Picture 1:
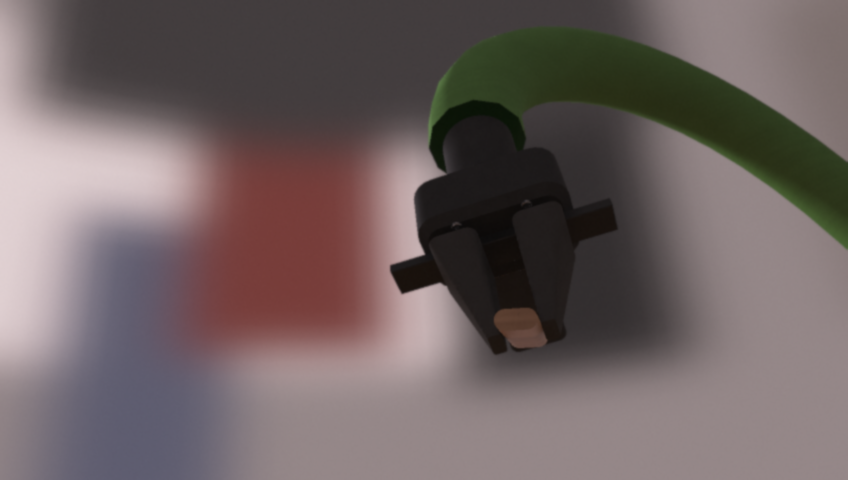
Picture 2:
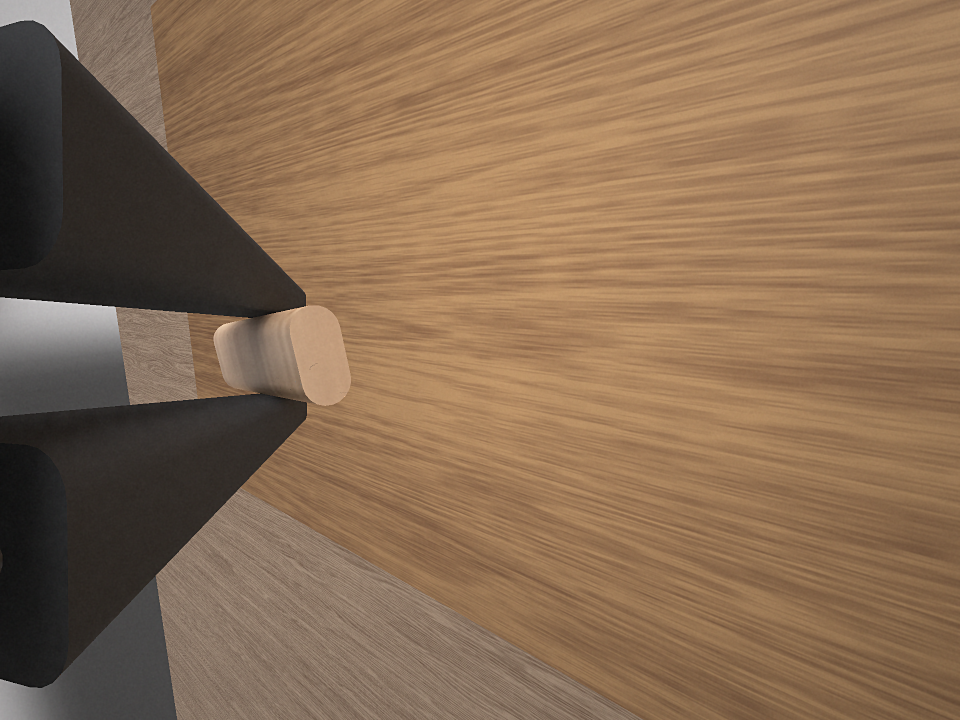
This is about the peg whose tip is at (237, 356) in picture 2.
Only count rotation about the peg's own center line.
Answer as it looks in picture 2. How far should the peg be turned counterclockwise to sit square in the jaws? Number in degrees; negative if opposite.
-13
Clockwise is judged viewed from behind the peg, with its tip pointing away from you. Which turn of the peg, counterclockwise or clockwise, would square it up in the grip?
Clockwise
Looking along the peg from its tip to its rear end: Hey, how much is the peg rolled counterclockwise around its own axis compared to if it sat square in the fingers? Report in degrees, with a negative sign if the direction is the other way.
-13
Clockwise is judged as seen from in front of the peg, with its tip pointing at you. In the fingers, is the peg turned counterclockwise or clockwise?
Clockwise
